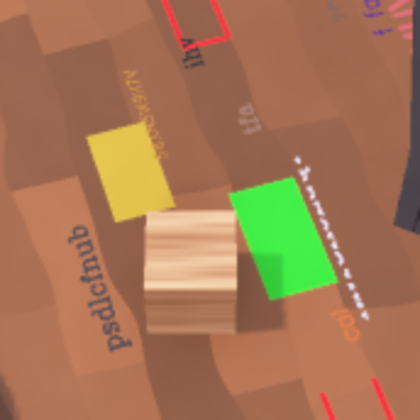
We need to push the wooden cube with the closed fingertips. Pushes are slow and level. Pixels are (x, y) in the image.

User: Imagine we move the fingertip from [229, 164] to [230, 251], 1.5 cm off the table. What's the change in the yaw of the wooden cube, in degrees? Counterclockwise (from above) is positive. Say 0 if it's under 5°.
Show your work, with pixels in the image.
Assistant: In the image, it goes mostly down.
The center of mass is at [191, 273].
The push's line passes right of the center of mass.
Pushing down, right of the center of mass, turns it clockwise.
Answer: -28
